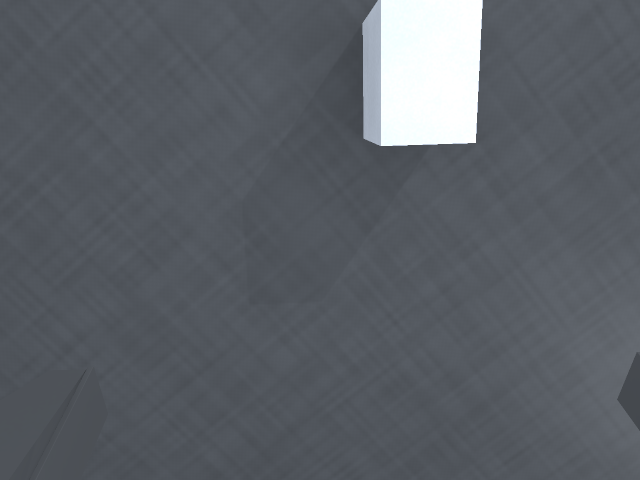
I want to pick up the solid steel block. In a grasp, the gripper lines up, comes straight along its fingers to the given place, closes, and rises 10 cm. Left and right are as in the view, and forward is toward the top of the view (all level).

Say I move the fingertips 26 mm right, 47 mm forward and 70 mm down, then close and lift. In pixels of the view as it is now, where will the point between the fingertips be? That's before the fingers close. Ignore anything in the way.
(431, 98)

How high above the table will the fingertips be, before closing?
35 mm

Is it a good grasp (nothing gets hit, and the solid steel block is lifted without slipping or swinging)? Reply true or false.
true

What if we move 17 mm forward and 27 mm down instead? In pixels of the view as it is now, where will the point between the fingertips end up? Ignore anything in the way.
(353, 242)

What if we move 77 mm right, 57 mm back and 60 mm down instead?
(581, 440)

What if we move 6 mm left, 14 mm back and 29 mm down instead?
(325, 372)

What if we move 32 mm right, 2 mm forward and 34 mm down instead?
(485, 296)

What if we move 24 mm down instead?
(353, 323)

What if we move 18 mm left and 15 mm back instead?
(262, 462)

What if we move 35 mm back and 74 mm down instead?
(336, 359)
